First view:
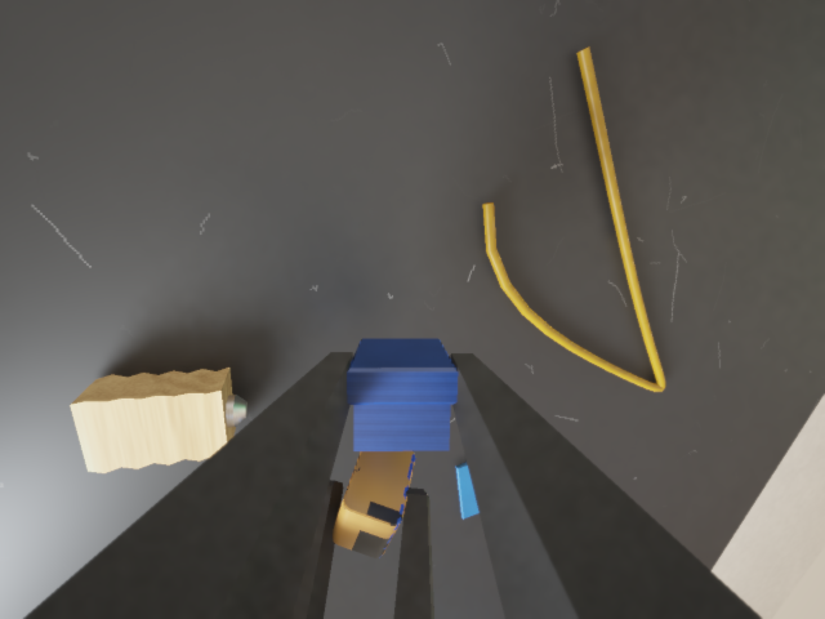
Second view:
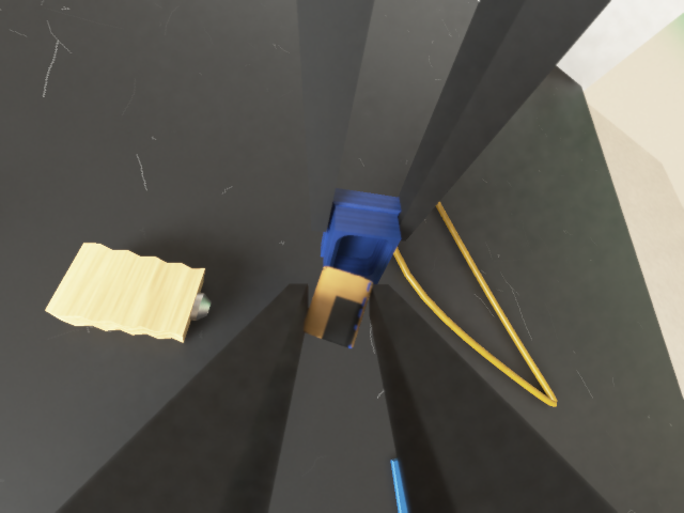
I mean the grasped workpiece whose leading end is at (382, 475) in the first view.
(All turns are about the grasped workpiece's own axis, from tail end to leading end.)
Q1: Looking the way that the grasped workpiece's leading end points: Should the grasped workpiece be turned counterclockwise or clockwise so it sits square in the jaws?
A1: clockwise
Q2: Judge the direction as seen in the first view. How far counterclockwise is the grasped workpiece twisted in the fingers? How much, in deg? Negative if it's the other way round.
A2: -4.1
